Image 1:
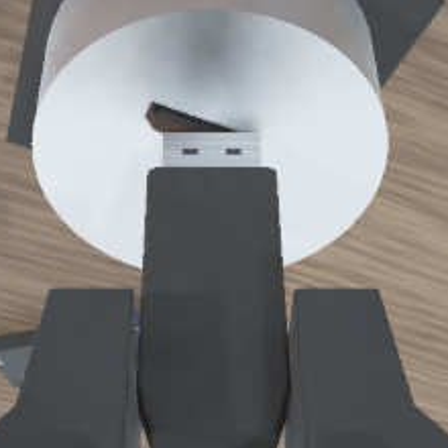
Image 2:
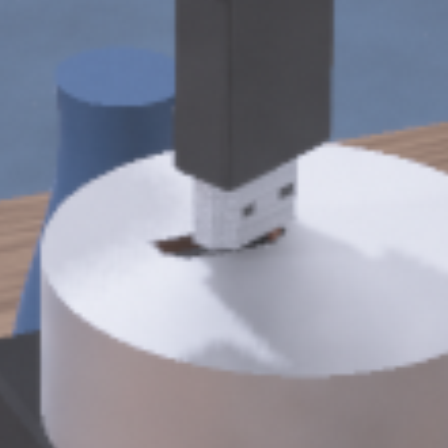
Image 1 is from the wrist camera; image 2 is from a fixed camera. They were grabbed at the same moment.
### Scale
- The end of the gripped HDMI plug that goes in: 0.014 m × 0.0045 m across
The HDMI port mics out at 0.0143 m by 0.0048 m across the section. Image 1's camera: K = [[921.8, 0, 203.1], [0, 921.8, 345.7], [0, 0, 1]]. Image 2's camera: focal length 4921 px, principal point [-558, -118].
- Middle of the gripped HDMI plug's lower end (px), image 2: [250, 228]
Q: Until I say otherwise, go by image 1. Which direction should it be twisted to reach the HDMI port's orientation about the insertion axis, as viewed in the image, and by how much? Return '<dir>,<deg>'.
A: clockwise,24
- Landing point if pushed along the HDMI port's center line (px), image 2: [250, 236]
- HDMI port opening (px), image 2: [220, 240]
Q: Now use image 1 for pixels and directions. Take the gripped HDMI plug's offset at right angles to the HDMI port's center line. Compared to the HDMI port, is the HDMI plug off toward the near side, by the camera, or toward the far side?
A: Toward the far side, 2 mm.
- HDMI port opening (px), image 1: [191, 129]
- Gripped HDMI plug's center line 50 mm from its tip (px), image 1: [213, 439]
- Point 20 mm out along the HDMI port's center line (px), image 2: [223, 79]
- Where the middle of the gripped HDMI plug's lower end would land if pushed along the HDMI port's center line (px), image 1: [211, 138]
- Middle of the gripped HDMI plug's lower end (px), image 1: [211, 143]
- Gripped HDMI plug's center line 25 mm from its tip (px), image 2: [255, 25]
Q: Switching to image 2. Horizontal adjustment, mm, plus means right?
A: -3 mm
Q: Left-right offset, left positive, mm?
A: -3 mm
